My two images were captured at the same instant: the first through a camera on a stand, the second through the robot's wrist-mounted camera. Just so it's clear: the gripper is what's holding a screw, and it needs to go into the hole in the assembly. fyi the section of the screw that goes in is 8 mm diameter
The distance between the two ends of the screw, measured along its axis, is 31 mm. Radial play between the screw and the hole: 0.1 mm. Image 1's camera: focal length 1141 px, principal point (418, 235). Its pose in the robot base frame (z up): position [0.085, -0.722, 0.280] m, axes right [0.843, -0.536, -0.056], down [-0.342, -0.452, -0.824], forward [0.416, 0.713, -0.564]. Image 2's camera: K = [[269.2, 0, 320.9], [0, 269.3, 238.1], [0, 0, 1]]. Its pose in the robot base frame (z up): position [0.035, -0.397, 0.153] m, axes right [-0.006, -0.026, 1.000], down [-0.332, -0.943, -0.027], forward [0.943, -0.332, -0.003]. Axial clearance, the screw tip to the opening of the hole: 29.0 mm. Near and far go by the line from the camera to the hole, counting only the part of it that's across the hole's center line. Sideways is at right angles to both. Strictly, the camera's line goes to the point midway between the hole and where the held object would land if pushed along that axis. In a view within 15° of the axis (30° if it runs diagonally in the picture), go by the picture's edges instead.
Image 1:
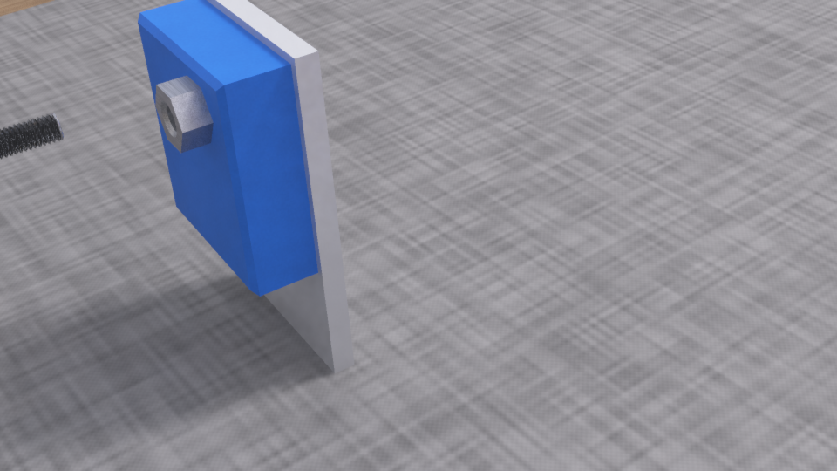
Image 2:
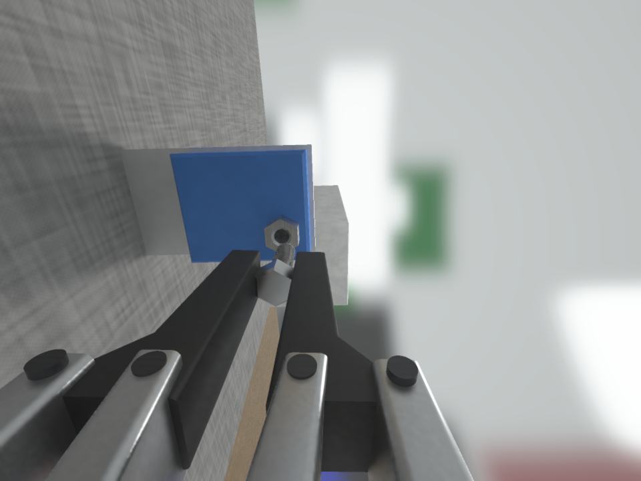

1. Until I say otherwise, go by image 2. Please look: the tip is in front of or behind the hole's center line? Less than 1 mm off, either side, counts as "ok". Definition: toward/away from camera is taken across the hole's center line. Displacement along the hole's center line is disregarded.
In front
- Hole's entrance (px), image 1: (168, 119)
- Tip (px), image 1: (58, 126)
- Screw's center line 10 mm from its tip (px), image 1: (21, 137)
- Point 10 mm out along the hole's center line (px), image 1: (134, 129)
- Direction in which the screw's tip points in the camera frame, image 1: [0.84, -0.34, 0.42]
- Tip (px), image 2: (286, 251)
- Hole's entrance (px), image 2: (281, 237)
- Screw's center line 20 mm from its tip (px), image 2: (279, 272)
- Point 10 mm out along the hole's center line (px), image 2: (278, 243)
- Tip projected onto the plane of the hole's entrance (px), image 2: (292, 230)
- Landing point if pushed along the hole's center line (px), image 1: (159, 94)
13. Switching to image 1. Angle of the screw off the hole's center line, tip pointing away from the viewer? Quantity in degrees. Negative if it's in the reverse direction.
0.0
